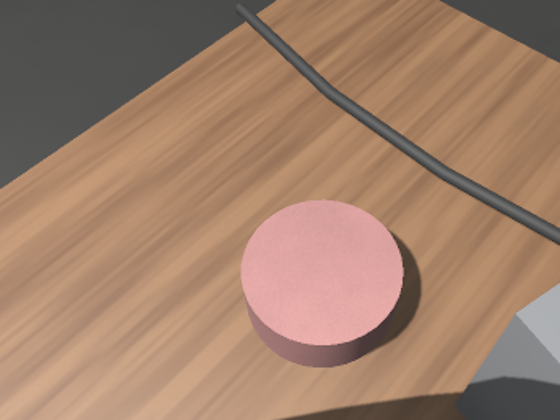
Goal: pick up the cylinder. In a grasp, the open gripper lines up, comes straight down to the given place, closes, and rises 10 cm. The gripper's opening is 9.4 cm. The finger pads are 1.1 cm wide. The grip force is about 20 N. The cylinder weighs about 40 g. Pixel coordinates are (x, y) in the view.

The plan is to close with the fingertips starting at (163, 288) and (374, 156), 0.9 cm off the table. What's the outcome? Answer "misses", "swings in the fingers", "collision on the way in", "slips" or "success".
slips
